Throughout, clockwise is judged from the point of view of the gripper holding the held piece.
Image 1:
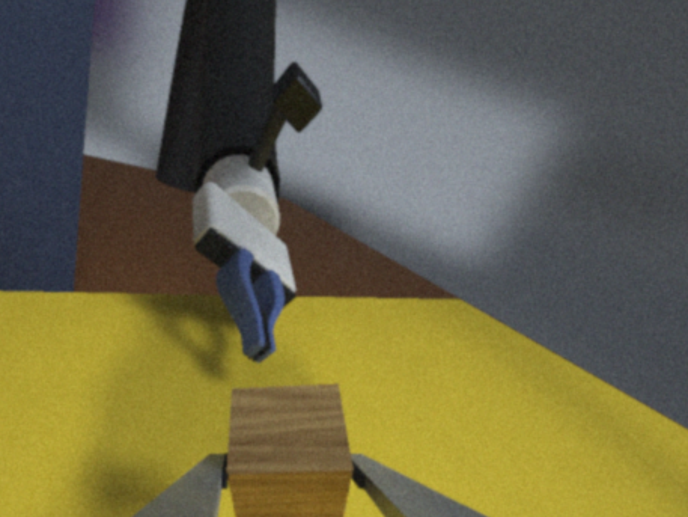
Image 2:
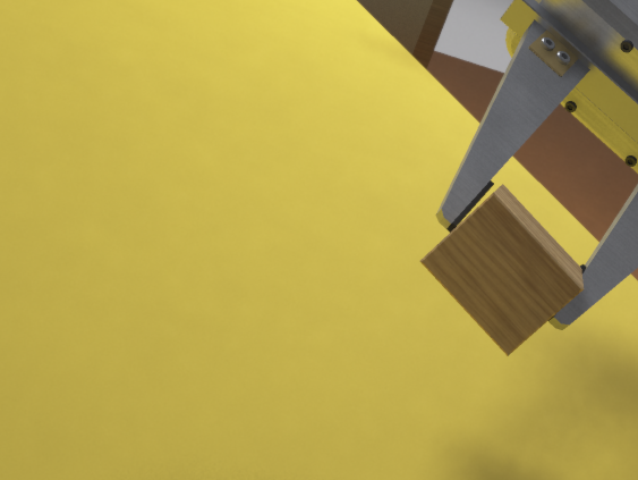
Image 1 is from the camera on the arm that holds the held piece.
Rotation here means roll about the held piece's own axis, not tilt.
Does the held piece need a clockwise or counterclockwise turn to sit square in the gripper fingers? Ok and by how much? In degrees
clockwise, 4.7°

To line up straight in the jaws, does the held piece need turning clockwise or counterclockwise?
clockwise

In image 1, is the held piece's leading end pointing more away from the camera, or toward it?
away
